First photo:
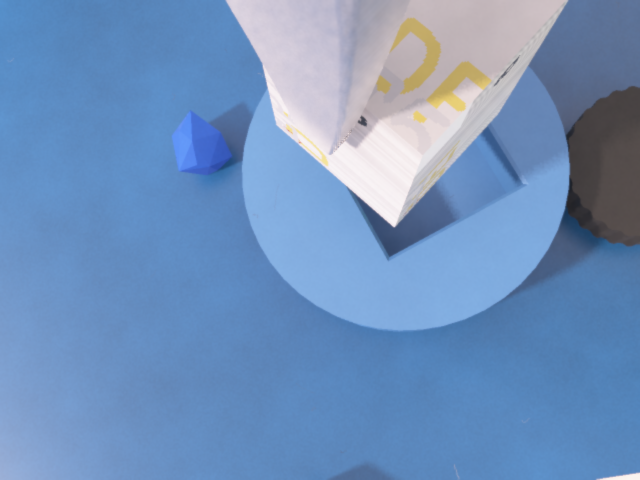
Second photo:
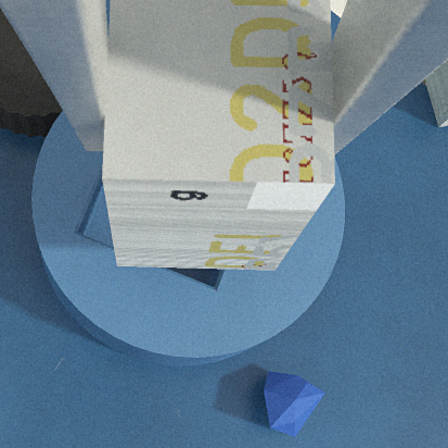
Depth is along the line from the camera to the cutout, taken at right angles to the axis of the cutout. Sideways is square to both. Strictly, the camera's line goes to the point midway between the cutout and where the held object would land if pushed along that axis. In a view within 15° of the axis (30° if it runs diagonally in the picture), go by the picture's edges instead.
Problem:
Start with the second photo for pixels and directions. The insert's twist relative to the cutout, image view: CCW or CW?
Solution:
CCW
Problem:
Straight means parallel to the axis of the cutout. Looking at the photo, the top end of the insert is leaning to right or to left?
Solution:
left
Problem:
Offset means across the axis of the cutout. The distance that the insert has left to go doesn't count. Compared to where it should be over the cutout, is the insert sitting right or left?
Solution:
right
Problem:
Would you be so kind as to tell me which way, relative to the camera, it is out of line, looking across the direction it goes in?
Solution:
Toward the camera
